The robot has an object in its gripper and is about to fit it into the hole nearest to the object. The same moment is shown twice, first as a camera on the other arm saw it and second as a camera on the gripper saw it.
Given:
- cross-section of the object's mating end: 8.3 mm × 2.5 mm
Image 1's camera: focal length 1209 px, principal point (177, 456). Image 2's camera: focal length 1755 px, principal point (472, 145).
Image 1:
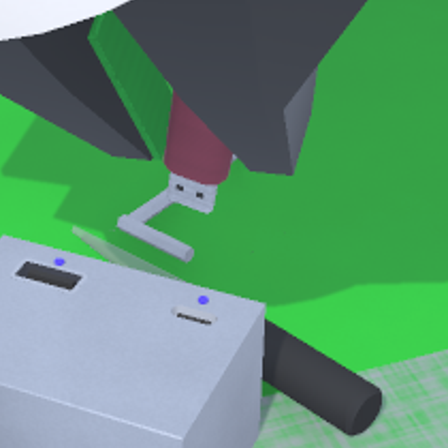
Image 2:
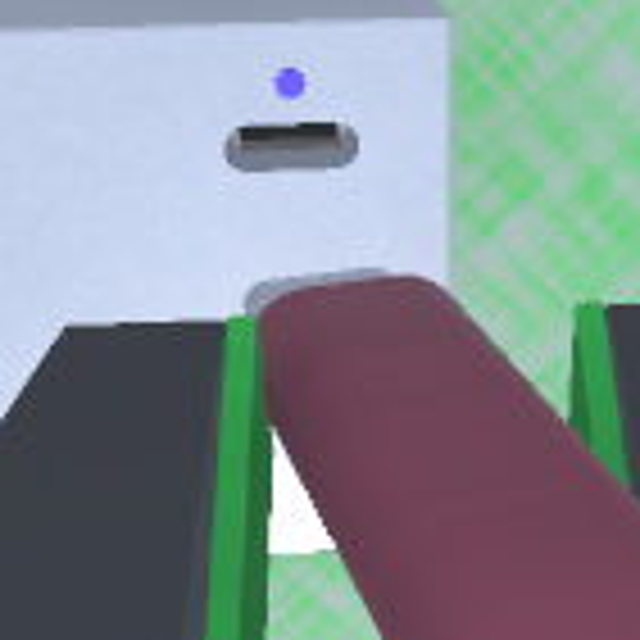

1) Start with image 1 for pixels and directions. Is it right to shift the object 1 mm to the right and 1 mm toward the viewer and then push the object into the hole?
No. That move goes the wrong way. Tilt the object's tail end 8° to the left and 4° away from the viewer, pivoting on its tip. Shift the object 1 mm to the right and 1 mm away from the viewer. Then guide it straight in.
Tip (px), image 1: (189, 203)
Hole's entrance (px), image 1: (193, 315)
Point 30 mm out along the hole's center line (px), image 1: (193, 173)
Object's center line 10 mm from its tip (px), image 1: (198, 153)
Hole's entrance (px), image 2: (291, 147)
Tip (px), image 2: (319, 294)
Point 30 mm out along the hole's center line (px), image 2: (326, 298)
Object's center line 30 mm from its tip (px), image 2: (503, 555)
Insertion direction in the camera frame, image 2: [-0.16, -0.25, 0.95]
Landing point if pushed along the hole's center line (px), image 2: (291, 168)
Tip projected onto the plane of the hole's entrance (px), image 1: (190, 319)
